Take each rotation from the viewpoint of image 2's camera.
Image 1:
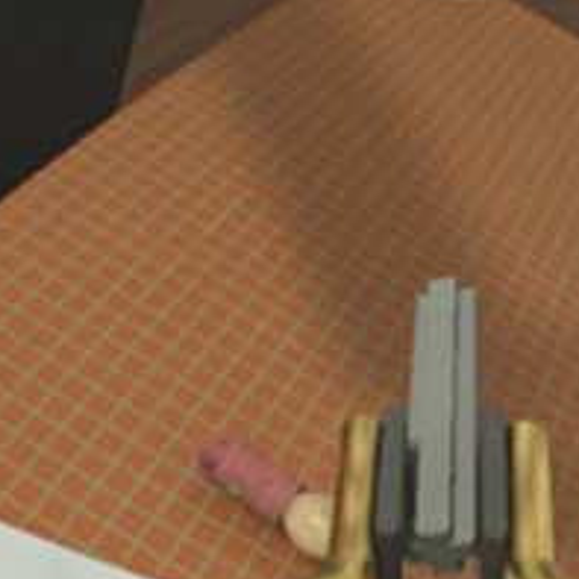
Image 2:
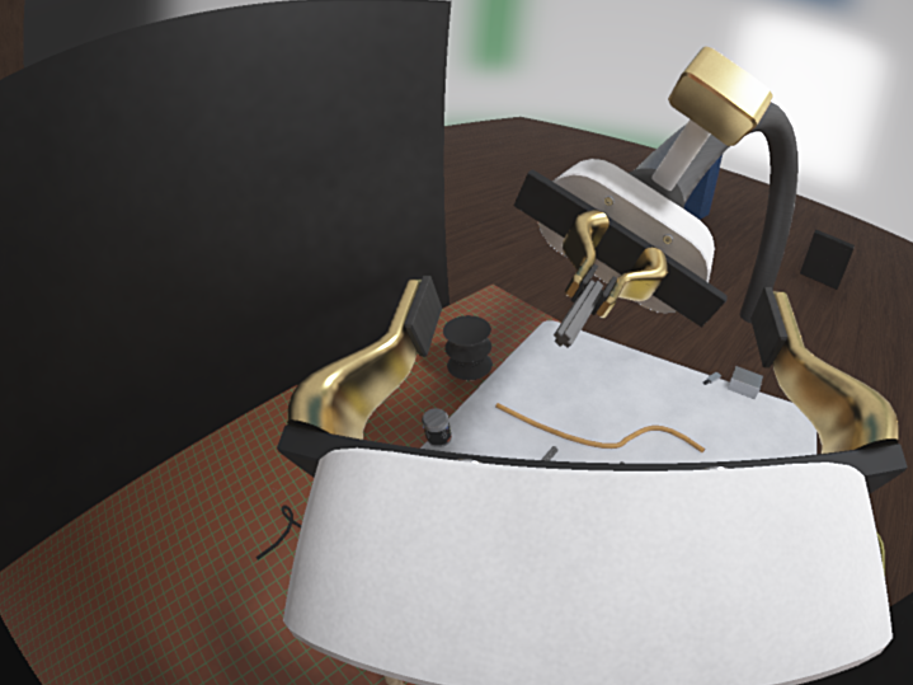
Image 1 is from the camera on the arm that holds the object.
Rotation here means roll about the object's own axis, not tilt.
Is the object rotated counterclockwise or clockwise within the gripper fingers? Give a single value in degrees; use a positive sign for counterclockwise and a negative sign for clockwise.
-14
